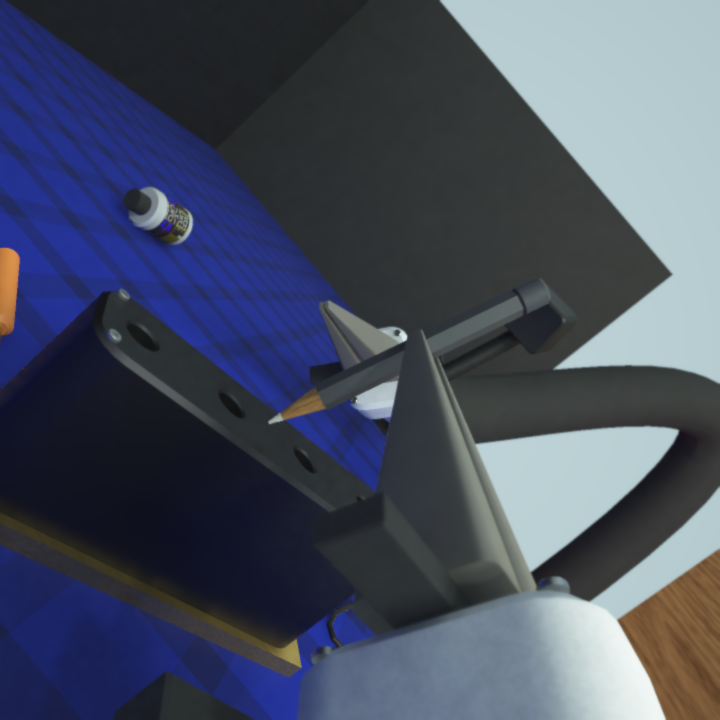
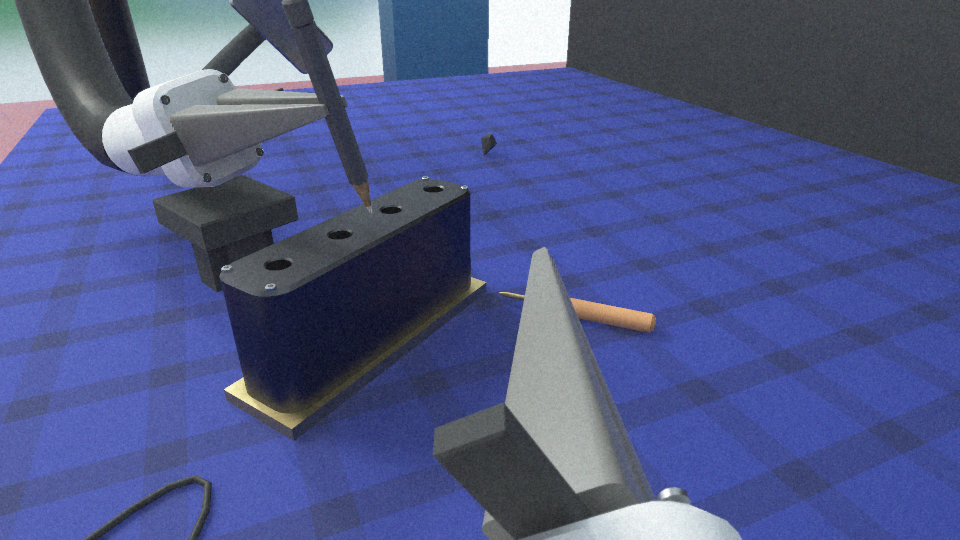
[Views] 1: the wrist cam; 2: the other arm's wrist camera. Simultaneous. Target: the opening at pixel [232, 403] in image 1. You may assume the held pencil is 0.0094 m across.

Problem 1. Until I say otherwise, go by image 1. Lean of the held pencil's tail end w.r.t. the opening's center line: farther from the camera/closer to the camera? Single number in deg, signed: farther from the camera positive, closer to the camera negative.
7
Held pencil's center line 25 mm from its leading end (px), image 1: (337, 389)
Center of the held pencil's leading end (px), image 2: (371, 213)
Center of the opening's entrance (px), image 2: (391, 209)
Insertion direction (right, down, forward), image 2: [0.00, 0.88, 0.48]
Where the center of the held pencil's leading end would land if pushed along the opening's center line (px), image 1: (262, 427)
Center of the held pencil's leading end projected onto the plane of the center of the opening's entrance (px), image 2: (371, 218)
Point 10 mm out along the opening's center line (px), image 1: (255, 383)
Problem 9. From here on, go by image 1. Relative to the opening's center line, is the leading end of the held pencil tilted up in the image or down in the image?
Up
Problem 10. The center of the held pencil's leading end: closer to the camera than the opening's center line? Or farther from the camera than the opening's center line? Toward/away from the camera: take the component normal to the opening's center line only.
Farther
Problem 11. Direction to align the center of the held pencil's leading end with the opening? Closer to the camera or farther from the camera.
Closer
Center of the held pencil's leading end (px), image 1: (269, 422)
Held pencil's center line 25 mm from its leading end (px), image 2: (355, 168)
